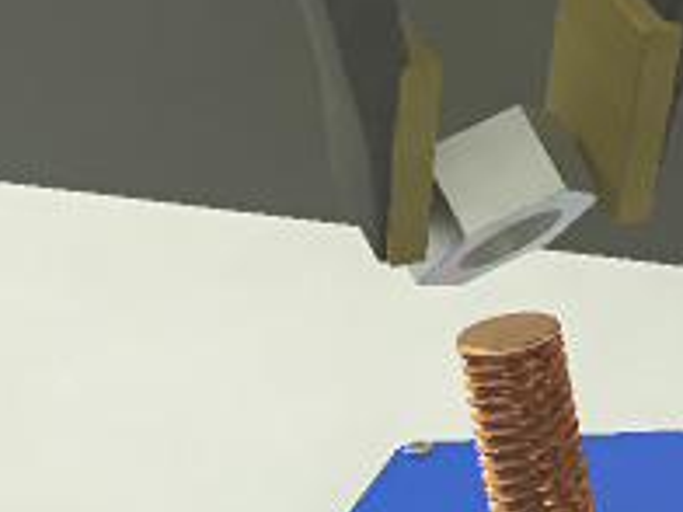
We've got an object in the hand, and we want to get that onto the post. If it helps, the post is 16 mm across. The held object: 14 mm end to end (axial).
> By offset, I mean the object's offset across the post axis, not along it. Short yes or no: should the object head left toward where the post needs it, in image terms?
Yes
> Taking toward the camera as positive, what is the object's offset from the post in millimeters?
3 mm
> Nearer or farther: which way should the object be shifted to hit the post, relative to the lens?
Farther
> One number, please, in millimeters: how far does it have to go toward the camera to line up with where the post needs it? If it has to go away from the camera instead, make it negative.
-3 mm
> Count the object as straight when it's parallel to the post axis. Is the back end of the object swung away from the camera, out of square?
Yes
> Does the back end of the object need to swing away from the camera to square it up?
No
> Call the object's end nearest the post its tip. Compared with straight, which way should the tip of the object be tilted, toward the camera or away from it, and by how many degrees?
Away from the camera, 29°
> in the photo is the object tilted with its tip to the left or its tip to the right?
right
